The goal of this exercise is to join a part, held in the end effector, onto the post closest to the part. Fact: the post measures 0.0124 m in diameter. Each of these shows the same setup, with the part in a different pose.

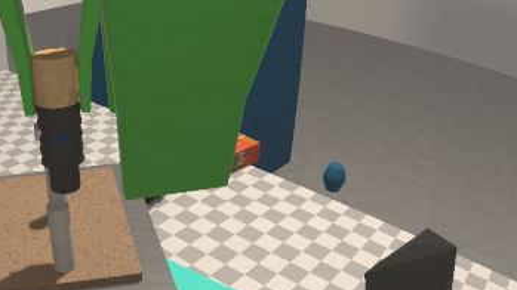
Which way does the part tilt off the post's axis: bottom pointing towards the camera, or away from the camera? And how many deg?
towards, 2°
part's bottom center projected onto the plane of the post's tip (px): (66, 196)
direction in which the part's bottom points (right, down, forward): [0.02, 0.88, 0.47]
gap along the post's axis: 6.2 mm

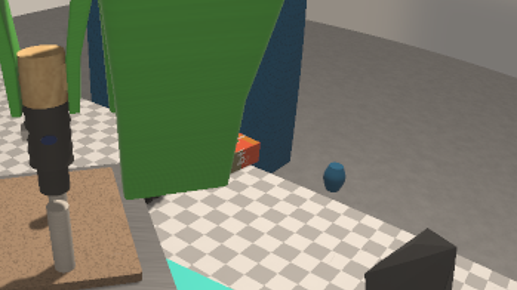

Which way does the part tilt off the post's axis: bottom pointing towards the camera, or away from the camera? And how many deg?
0°
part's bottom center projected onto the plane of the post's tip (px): (57, 205)
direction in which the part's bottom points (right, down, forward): [0.02, 0.86, 0.51]
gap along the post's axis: 11.1 mm

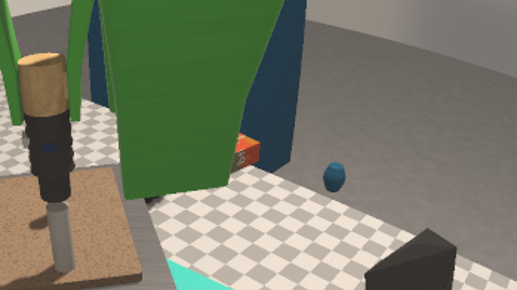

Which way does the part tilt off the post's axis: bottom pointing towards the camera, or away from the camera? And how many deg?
0°
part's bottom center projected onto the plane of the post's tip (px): (57, 206)
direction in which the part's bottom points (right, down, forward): [0.02, 0.86, 0.50]
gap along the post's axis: 7.0 mm

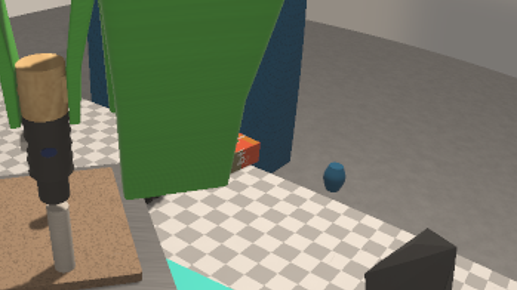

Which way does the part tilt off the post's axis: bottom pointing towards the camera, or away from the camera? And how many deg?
away, 5°
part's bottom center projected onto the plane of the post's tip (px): (56, 209)
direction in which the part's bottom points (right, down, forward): [0.00, 0.82, 0.58]
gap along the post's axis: 9.0 mm

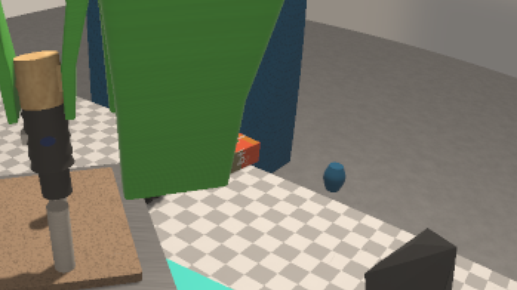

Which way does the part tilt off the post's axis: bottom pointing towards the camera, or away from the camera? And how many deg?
towards, 6°
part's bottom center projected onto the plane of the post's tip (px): (58, 204)
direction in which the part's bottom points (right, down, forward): [0.09, 0.91, 0.41]
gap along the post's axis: 7.1 mm

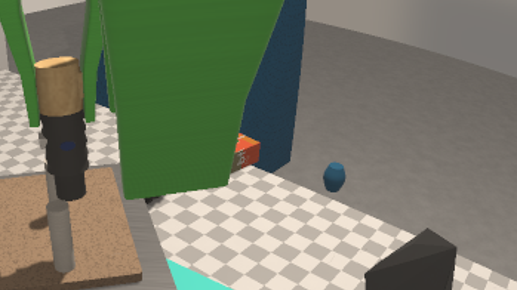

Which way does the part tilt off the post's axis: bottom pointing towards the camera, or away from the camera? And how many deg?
towards, 3°
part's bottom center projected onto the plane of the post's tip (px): (71, 195)
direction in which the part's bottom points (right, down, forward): [0.05, 0.89, 0.46]
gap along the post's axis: 1.0 mm

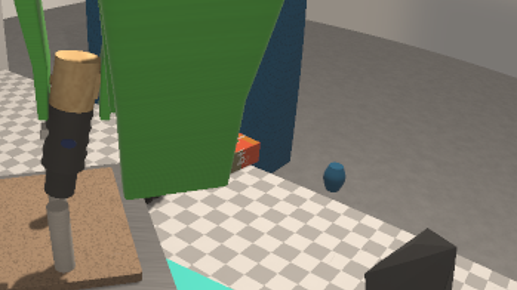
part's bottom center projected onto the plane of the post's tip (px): (60, 202)
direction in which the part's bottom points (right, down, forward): [-0.19, 0.87, 0.46]
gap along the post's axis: 7.6 mm
